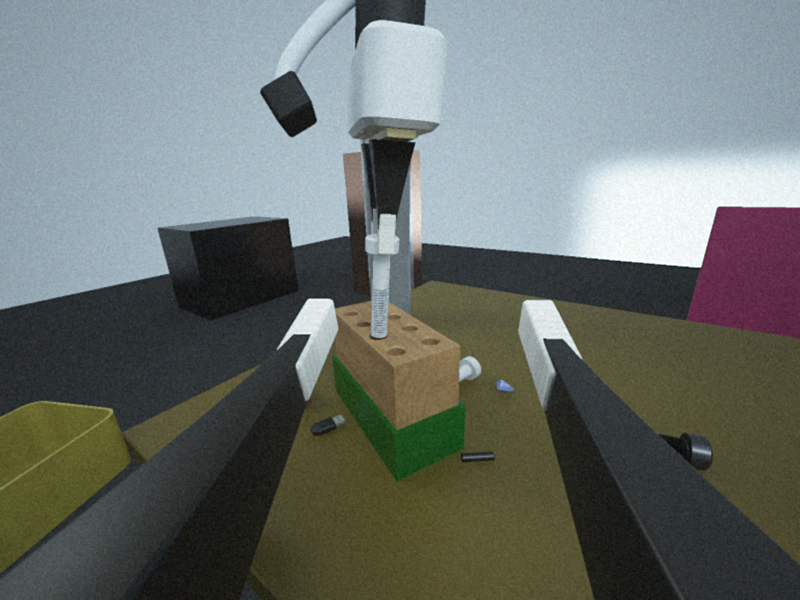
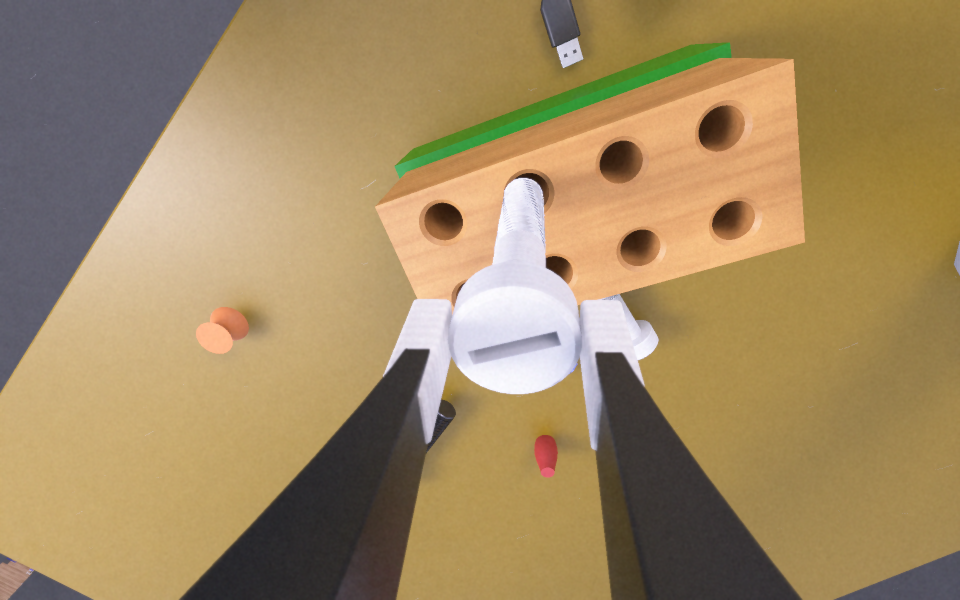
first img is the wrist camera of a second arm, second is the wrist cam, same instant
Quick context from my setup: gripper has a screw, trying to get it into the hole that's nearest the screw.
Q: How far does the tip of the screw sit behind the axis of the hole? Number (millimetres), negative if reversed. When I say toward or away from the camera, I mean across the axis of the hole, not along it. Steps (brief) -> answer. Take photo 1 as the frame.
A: Photo 1: tip at [378, 334], hole at [378, 335]
Photo 2: tip at [523, 196], hole at [528, 194]
Let g be the gap along the axis, d the offset away from photo 1's camera, and s the offset to the right in photo 1
s ≈ 0.4 mm
In photo 1 it looks 1.0 mm out along the axis: 0.9 g + 0.43 d = 1.0
In photo 2 it looks -2.2 mm across the axis (right is positive): 0.97 d - 0.23 s = -2.2
Solving: g = 2.1 mm, d = -2.2 mm
Answer: -2.2

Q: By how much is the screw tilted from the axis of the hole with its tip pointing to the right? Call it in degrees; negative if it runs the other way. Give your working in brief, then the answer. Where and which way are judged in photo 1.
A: Tip at [378, 334]
50 mm back along its center line: [380, 287]
If it were straight, that would be at [376, 287]
The difference has a component of 4.6 px to the right
At about 1.05 px/mm, that's 4.6 / 1.05 = 4.4 mm
Its tail end leans asin(4.4 / 50) = 5° that way, so its tip points to the left
Answer: -5

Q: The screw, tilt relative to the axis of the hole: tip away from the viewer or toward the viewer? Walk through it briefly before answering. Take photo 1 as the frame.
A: If it were straight, the screw would be seen about 65° from end-on
It's seen about 63° from end-on
Its tail end leans 65 - 63 = 2° toward the viewer, so its tip points away from the viewer
Answer: Away
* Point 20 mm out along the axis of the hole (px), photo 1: [377, 317]
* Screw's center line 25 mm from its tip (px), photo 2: [521, 220]
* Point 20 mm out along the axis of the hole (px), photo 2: [530, 208]
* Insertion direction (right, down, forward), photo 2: [0.06, -0.46, 0.89]
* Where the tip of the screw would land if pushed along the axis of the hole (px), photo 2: [523, 195]
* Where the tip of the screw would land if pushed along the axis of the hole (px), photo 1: [379, 336]

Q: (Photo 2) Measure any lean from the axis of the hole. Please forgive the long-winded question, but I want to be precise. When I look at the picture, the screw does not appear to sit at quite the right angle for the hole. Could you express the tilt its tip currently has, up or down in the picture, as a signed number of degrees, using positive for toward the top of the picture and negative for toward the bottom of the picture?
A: +5°

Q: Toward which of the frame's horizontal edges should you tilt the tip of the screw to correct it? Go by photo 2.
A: Toward the bottom edge
